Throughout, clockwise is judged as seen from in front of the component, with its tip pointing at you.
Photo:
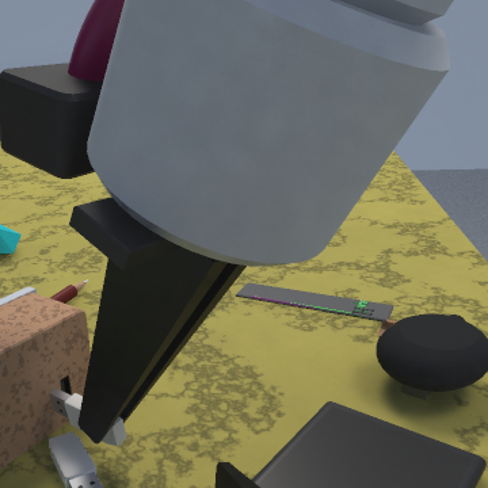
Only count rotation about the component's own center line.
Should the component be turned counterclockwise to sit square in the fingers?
yes
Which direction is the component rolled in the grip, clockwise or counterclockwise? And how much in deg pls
clockwise, 13 deg
